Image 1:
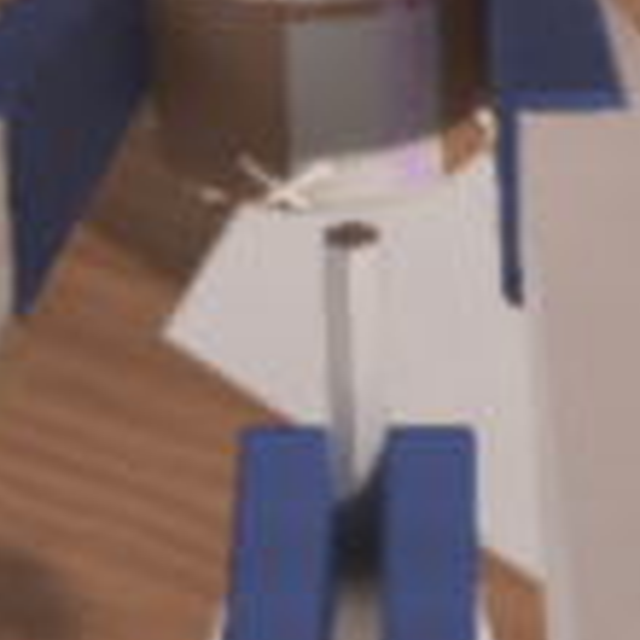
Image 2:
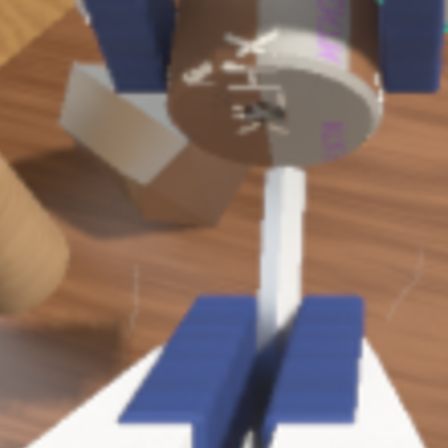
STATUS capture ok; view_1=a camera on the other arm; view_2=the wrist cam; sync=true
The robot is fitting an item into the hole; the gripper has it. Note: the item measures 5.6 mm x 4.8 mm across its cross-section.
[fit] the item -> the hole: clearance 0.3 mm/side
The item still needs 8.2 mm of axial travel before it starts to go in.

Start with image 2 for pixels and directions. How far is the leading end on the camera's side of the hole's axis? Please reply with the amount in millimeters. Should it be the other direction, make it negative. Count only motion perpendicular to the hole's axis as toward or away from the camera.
-0.5
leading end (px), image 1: (350, 233)
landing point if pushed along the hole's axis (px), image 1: (347, 142)
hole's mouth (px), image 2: (264, 115)
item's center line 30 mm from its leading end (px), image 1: (362, 550)
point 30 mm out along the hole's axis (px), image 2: (250, 332)

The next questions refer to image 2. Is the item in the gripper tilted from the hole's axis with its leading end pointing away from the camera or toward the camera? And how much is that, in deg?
0°
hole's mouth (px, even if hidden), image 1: (308, 147)
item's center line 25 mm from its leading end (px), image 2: (277, 360)
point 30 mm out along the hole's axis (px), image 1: (321, 471)
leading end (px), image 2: (286, 173)
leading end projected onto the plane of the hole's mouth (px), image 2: (289, 119)
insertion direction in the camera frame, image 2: [0.01, -0.86, 0.51]

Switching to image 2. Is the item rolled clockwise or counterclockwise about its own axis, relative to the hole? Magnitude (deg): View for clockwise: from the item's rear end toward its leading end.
Unclear from this view: probably between 39° clockwise and 6° counterclockwise. I'd look again from closer, or from another side.

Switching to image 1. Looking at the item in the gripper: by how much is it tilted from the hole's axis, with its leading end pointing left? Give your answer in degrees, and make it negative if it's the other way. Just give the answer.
0

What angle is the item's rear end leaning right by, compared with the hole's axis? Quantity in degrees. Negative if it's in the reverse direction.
0
